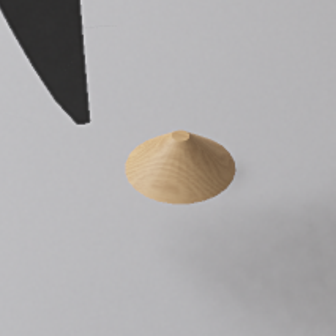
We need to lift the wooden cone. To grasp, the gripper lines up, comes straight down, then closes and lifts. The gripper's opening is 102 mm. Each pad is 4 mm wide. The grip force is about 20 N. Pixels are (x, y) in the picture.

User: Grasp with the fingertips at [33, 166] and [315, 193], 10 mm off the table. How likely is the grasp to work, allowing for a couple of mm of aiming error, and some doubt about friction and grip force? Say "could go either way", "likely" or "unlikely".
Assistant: unlikely
